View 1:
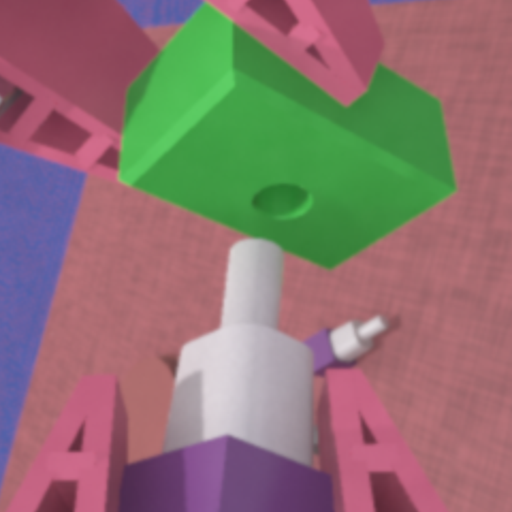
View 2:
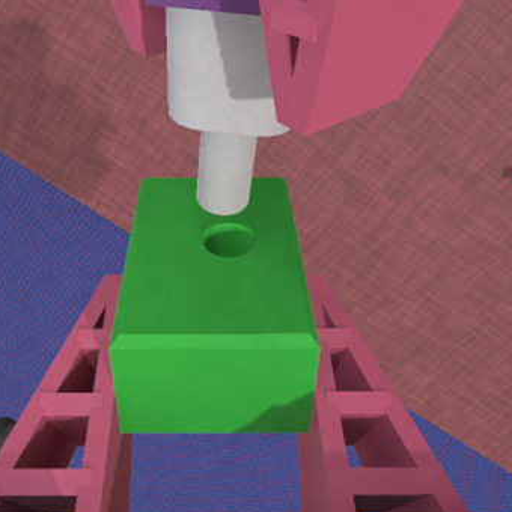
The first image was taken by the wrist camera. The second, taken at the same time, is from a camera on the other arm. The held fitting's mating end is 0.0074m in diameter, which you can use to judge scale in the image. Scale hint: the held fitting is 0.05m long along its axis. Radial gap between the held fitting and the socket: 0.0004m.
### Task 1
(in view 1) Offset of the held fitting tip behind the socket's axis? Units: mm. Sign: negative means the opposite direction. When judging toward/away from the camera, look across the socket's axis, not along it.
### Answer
-5

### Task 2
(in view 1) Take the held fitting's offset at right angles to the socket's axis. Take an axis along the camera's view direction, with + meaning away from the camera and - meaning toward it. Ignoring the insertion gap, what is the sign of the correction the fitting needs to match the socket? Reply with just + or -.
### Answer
+

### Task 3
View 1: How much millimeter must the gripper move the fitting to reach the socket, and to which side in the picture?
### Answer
4 mm to the right

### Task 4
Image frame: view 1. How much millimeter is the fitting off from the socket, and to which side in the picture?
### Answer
4 mm to the left

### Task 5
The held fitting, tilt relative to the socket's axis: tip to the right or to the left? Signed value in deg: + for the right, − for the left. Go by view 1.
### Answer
6

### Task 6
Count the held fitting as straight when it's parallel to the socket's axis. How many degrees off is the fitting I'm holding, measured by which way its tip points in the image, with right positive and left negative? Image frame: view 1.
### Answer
6°
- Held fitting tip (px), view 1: (257, 252)
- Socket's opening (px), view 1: (282, 202)
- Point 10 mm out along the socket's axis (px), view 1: (284, 258)
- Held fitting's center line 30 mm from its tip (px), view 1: (235, 469)
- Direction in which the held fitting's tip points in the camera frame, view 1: [0.10, -0.85, 0.52]
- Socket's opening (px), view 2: (229, 239)
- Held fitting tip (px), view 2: (222, 199)
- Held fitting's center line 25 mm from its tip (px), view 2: (239, 31)
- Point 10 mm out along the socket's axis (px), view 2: (229, 187)
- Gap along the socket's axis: 12 mm
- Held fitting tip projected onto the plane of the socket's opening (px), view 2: (222, 263)
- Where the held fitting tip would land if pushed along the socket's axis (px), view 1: (256, 183)
